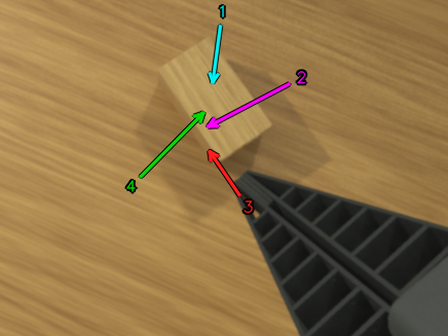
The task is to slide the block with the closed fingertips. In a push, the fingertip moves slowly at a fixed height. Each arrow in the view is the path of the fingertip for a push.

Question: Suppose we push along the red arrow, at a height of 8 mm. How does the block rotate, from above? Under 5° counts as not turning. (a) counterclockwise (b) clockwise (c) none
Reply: b
